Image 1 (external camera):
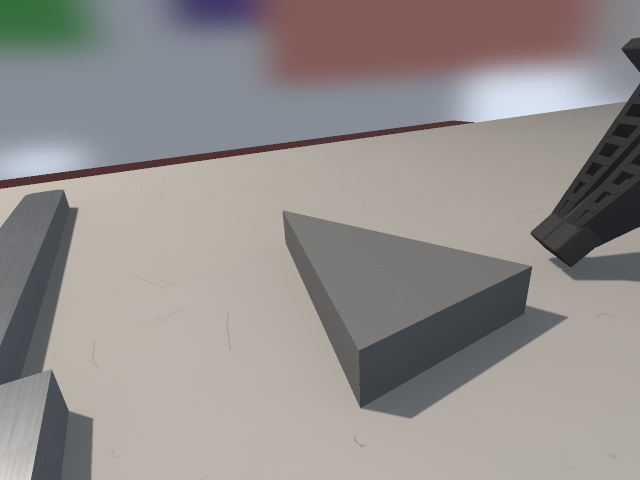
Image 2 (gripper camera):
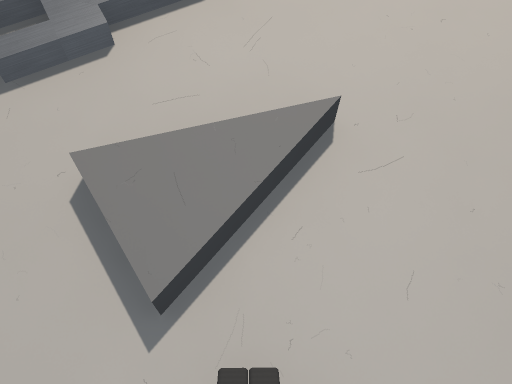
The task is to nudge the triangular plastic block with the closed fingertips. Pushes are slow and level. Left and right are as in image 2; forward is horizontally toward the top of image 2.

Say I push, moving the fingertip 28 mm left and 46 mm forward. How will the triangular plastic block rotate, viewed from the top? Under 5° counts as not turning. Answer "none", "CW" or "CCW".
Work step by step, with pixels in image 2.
The push goes from [248, 382] to [168, 239].
In image 2, it goes mostly up.
The center of mass is at [196, 186].
The push's line passes left of the center of mass.
Pushing up, left of the center of mass, turns it clockwise.
Answer: CW
